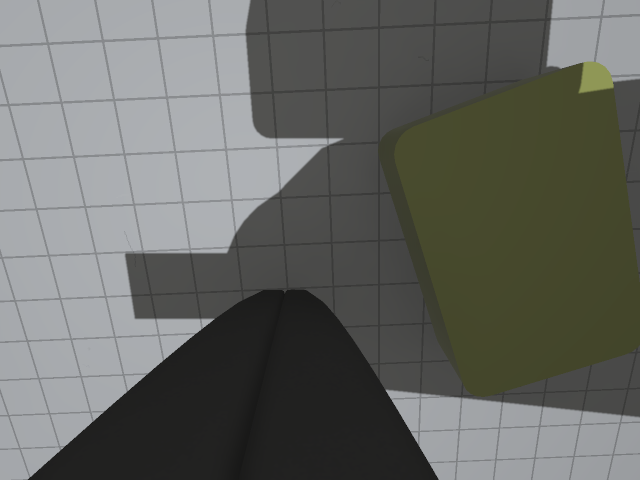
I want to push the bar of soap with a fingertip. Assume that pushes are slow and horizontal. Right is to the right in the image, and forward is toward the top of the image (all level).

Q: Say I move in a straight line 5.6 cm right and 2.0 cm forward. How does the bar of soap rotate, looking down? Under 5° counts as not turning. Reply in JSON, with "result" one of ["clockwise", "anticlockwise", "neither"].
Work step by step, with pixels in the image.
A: The push goes from (285, 305) to (469, 245).
In the image, it goes mostly right.
The center of mass is at (506, 238). Projected to the push's height, it's at (497, 234).
The push's line passes through the center of mass.
Pushing right, through the center of mass, slides it with almost no turn.
Answer: {"result": "neither"}
